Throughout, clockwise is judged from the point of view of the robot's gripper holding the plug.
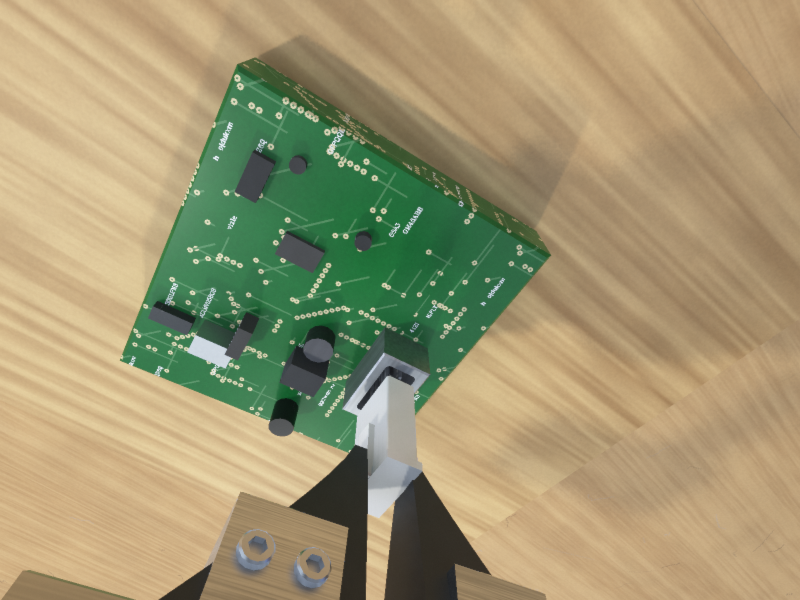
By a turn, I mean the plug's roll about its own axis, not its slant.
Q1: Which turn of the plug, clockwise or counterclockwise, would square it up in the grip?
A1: counterclockwise
